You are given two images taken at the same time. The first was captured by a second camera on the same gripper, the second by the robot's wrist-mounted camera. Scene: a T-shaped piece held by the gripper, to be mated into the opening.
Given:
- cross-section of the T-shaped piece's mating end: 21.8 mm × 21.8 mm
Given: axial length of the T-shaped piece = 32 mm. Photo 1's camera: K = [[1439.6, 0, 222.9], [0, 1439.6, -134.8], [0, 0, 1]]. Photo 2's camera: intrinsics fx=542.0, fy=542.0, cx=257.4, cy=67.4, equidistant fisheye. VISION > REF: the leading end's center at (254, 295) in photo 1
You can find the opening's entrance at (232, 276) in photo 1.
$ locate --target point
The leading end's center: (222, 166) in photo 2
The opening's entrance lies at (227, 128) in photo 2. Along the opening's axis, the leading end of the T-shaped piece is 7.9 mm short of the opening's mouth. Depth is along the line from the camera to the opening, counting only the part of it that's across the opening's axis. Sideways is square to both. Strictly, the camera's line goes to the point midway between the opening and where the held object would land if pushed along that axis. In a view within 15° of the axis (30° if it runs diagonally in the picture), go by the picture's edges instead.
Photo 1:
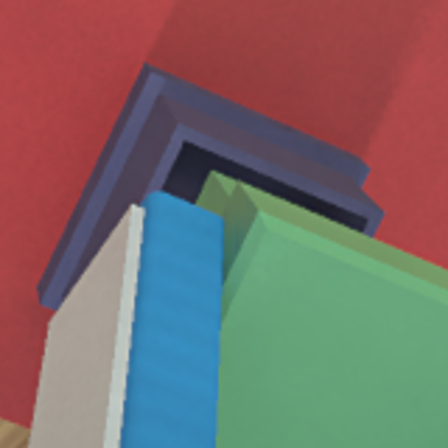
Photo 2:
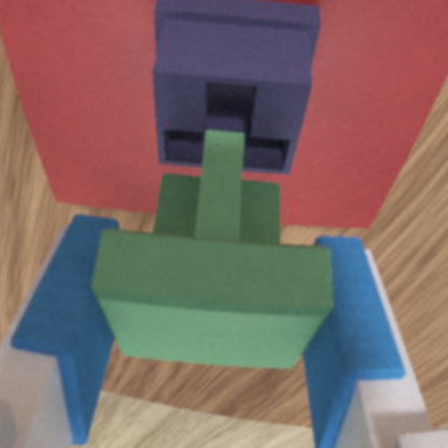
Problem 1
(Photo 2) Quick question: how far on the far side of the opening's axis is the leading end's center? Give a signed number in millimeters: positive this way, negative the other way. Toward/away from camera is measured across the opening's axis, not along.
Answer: +1.0
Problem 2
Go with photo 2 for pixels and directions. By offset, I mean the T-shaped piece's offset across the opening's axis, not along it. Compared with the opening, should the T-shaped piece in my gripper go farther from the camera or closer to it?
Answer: It should go closer to the camera.
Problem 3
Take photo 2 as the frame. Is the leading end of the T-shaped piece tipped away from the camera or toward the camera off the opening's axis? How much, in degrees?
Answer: 0°
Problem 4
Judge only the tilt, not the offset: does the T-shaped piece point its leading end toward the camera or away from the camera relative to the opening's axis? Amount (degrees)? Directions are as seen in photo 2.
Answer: 0°
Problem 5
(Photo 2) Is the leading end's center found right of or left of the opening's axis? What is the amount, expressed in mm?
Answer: Left, 0.4 mm
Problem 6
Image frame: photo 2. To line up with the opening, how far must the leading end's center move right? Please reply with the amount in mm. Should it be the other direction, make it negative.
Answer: +0.4
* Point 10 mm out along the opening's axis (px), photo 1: (252, 310)
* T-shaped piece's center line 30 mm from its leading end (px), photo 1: (331, 423)
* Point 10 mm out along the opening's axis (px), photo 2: (224, 172)
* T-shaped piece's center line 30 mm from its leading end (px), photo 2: (210, 326)
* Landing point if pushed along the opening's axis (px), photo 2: (225, 131)
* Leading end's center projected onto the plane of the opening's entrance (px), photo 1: (239, 269)
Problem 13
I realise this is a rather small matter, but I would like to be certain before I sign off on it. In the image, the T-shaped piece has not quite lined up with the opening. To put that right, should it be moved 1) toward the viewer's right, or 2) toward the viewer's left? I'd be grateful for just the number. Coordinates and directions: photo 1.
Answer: 2
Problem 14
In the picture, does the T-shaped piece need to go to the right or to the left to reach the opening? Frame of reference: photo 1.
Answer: It needs to go to the left.
